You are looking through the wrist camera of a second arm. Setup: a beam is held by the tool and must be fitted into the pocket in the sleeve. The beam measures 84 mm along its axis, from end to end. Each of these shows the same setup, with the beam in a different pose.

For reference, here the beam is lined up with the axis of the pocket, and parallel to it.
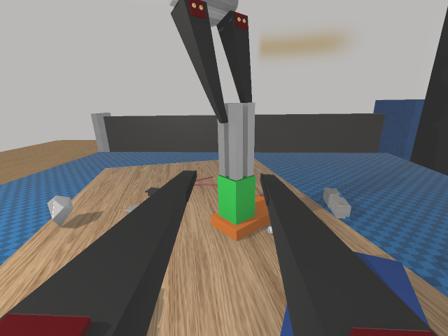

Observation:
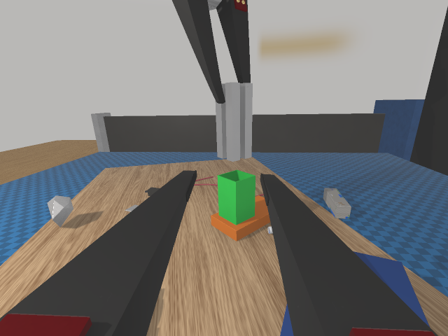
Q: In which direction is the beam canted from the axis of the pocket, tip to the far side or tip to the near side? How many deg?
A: 0.0 degrees

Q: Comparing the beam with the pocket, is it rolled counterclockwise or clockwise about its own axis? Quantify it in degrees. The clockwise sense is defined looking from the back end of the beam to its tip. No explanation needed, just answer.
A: 2.4 degrees clockwise

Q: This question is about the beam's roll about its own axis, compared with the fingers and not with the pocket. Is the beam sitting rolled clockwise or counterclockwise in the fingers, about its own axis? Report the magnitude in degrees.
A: 0.0 degrees

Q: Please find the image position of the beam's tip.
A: [234, 157]

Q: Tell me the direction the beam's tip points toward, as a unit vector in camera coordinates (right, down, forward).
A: [0.02, 0.95, 0.31]

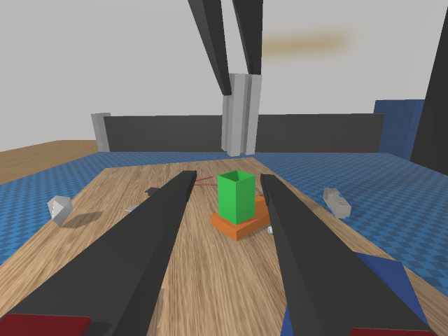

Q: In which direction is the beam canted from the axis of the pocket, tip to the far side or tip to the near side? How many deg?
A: 6.6 degrees to the far side

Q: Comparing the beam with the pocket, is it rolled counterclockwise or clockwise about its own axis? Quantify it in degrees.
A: 18.9 degrees clockwise

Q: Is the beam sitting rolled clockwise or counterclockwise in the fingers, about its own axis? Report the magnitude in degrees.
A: 18.9 degrees clockwise

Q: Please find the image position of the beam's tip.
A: [237, 151]

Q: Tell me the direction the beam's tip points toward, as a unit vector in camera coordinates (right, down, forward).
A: [-0.05, 0.91, 0.42]

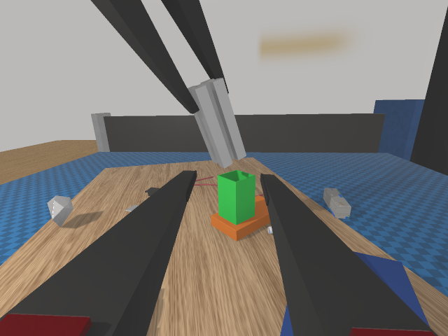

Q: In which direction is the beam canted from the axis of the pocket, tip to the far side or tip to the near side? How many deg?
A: 12.8 degrees to the far side

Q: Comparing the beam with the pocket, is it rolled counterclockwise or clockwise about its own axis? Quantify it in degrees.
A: 12.4 degrees clockwise

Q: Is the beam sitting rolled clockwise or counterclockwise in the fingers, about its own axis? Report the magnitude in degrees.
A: 12.4 degrees clockwise

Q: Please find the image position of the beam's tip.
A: [229, 158]

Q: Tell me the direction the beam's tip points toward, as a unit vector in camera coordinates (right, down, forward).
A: [0.29, 0.82, 0.49]

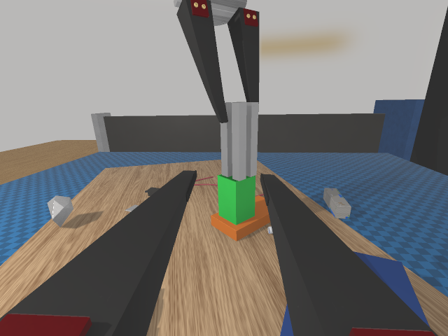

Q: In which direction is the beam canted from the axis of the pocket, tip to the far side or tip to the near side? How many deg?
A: 0.9 degrees to the far side

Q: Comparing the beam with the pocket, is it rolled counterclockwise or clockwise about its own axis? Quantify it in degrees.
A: 1.4 degrees counterclockwise

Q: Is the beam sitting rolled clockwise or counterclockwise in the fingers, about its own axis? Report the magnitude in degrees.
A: 11.5 degrees counterclockwise

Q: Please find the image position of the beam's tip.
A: [239, 174]

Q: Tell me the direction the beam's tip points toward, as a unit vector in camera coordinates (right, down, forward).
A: [0.01, 0.95, 0.32]

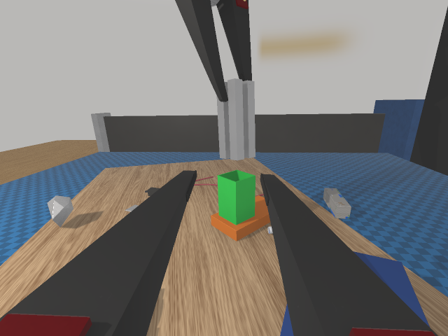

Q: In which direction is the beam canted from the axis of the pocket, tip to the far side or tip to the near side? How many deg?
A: 5.2 degrees to the near side

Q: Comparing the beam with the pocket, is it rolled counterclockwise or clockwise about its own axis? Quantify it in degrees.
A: 1.0 degrees counterclockwise

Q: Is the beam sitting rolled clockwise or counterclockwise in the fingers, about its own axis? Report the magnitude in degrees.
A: 1.1 degrees counterclockwise

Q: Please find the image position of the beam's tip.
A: [237, 157]

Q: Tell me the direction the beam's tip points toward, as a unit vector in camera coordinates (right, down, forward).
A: [0.04, 0.97, 0.22]
